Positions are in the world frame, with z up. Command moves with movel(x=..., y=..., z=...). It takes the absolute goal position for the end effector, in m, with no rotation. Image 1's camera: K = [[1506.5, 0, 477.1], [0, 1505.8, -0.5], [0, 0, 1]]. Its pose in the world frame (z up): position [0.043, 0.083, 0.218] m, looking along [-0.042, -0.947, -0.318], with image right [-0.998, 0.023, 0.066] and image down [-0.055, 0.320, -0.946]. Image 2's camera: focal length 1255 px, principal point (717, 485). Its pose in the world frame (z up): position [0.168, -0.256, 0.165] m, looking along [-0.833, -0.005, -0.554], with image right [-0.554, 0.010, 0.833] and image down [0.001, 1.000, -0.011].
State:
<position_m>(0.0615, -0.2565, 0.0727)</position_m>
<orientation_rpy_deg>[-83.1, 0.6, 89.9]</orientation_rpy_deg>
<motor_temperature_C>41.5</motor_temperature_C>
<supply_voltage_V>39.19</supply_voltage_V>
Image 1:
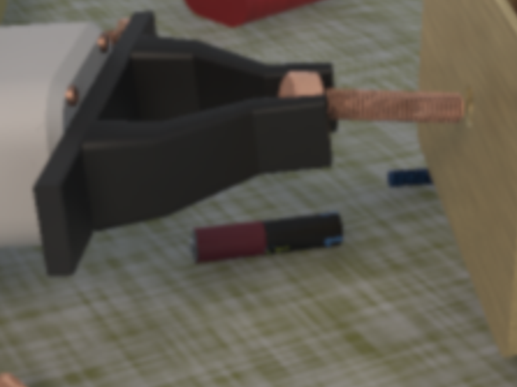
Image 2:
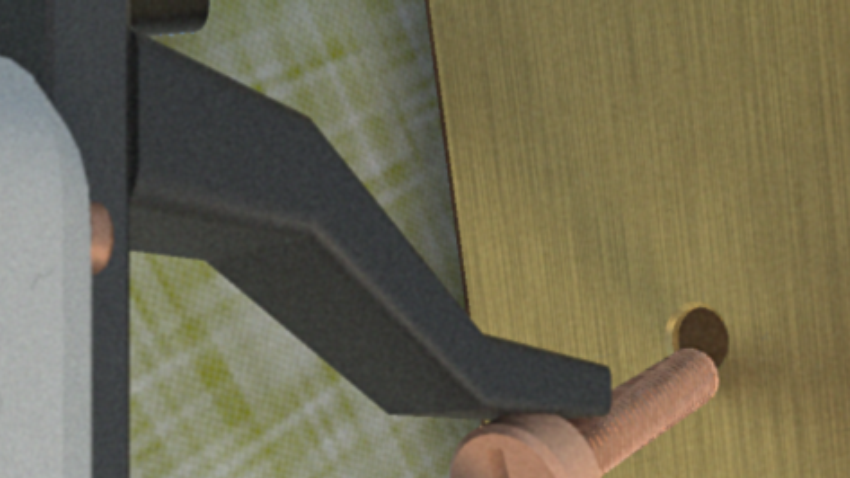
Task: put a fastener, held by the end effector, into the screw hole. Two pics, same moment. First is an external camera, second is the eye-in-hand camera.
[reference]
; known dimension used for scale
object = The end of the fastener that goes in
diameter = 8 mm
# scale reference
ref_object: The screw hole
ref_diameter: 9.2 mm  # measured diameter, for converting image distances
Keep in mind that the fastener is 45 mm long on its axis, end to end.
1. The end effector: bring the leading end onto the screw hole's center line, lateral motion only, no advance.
movel(x=0.0623, y=-0.2609, z=0.0715)

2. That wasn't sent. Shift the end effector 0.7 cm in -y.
movel(x=0.0615, y=-0.2635, z=0.0727)
